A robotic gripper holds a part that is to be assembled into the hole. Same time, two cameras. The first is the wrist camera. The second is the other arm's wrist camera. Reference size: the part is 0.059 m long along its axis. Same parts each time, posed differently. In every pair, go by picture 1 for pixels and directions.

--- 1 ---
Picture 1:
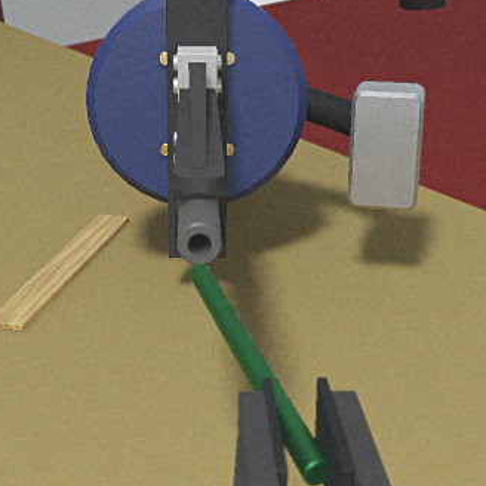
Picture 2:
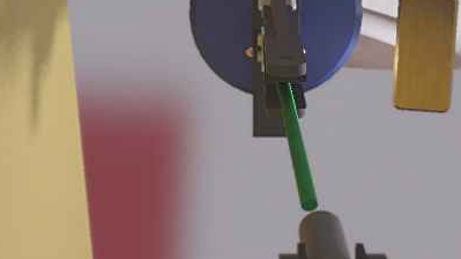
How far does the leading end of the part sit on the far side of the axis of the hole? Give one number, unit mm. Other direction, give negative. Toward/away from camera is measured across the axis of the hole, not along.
1.2
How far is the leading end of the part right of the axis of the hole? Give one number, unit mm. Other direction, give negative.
-0.2
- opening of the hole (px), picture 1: (199, 244)

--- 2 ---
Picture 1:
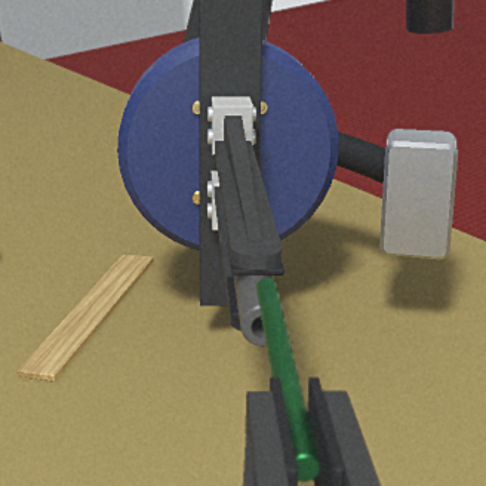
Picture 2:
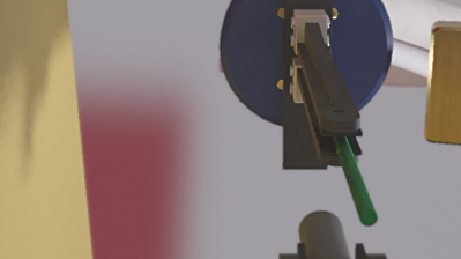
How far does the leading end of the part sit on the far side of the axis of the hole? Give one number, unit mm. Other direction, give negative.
-10.7
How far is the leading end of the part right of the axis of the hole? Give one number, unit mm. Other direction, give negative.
2.3
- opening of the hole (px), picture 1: (263, 326)

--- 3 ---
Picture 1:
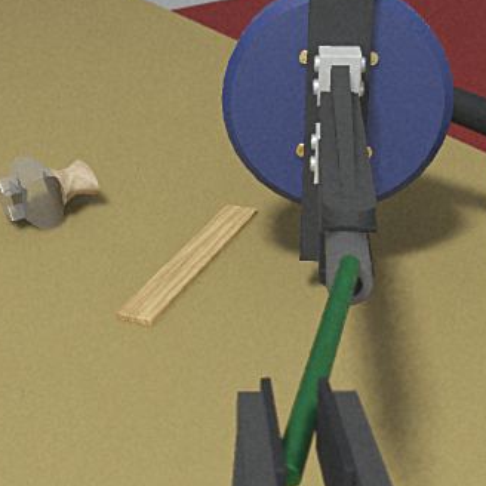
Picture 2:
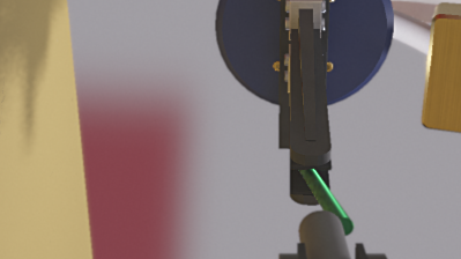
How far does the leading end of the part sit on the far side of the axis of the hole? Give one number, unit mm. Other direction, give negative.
-5.3
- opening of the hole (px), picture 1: (349, 285)

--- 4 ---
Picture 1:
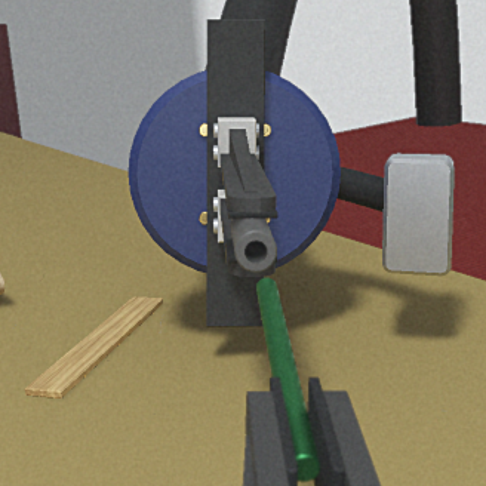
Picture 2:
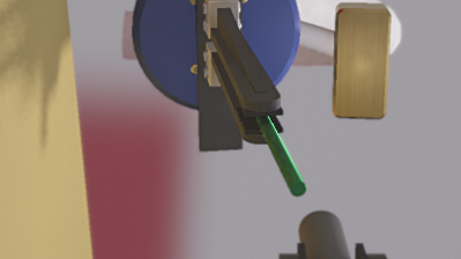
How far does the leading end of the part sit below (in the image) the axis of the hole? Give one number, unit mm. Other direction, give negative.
3.4
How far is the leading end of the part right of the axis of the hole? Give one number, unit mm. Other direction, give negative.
1.1
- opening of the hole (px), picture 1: (256, 251)

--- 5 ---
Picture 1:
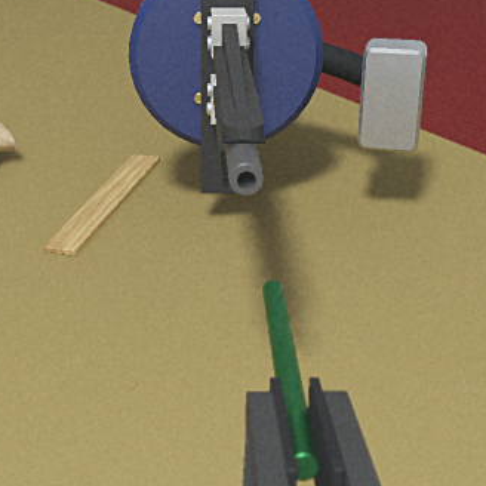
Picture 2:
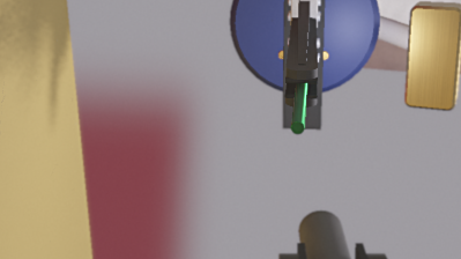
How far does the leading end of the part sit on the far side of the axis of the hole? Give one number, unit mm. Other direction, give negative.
1.1
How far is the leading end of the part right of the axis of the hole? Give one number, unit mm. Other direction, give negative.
1.5
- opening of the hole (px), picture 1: (246, 180)

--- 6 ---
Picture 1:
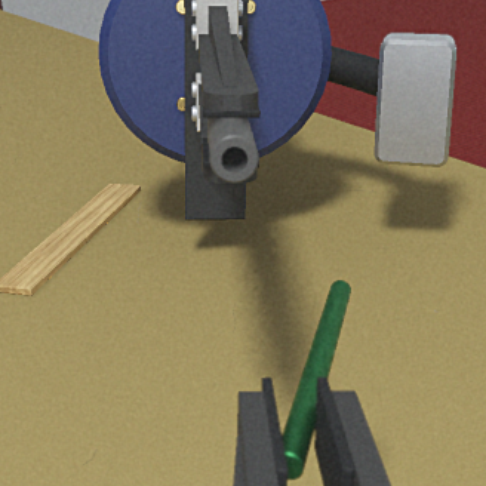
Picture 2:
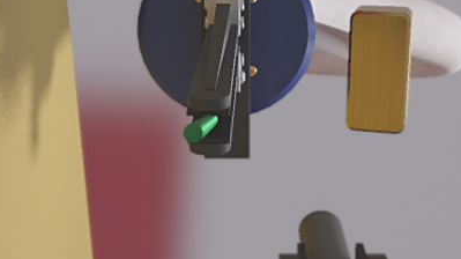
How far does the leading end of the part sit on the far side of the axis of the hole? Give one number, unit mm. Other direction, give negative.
31.3
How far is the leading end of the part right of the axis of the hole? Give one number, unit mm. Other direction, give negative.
11.4
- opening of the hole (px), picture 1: (234, 159)
